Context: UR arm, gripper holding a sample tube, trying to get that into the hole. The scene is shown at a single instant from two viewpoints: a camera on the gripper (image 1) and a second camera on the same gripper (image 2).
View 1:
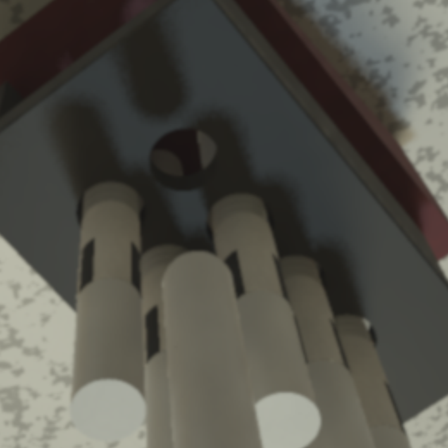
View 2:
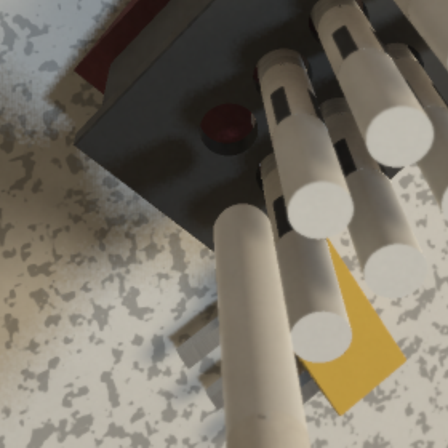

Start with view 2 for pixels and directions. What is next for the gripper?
It's lined up and straight, so guide it straight in.
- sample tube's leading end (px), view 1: [196, 278]
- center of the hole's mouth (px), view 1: [184, 160]
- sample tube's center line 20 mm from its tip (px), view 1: [211, 399]
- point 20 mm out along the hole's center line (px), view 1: [194, 236]
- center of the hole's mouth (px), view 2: [228, 129]
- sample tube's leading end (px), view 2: [241, 226]
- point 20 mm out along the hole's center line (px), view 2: [235, 192]
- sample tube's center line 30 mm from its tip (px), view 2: [261, 392]
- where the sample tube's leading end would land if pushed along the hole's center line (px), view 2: [230, 131]
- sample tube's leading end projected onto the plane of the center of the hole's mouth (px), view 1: [181, 162]
